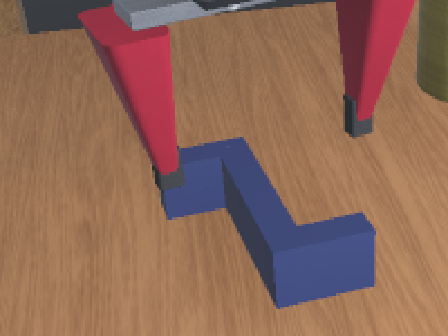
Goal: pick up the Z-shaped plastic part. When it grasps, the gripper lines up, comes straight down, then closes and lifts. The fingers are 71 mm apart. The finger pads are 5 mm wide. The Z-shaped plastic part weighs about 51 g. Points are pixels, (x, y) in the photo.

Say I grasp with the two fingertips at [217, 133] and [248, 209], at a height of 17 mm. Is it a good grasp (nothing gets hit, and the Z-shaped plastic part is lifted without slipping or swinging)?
No
